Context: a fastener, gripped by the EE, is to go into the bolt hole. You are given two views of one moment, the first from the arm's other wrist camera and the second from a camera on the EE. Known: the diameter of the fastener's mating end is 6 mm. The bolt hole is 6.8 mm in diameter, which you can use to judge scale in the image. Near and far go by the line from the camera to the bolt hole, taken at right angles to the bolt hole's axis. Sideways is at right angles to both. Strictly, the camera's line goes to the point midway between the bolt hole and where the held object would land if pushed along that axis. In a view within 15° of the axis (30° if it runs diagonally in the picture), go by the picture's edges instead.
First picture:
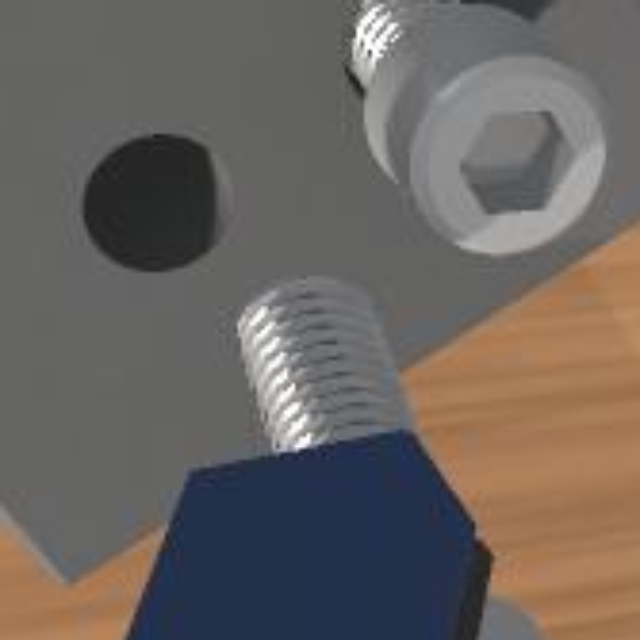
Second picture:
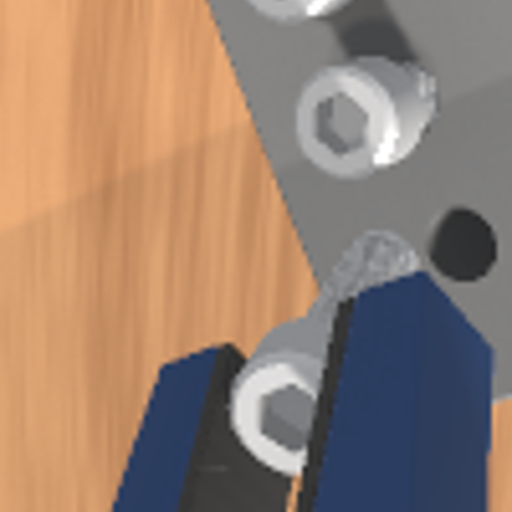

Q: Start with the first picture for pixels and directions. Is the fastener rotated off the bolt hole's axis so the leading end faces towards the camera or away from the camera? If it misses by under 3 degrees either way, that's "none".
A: Towards
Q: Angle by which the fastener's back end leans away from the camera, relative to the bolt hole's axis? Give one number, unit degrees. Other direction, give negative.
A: 8
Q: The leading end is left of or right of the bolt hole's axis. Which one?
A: Right
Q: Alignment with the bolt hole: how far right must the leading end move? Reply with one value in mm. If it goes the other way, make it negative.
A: -2.1
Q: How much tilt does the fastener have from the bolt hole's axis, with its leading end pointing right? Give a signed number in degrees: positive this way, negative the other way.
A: 12
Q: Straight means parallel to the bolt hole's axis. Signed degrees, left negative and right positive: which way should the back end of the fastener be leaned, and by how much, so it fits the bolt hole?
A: +12°
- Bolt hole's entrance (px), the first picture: (159, 204)
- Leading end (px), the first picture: (305, 325)
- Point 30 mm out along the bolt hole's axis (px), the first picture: (406, 552)
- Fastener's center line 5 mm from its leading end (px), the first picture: (334, 406)
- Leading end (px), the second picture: (382, 263)
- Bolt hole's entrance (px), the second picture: (461, 245)
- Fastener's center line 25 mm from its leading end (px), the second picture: (297, 410)
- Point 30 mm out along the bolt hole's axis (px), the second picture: (295, 347)
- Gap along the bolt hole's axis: 13.8 mm
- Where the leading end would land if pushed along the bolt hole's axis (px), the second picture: (452, 223)
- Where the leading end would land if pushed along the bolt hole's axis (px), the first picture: (198, 180)
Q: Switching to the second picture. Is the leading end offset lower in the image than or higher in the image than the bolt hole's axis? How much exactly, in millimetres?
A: Higher, 2.0 mm
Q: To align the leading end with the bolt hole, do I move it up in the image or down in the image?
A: Down
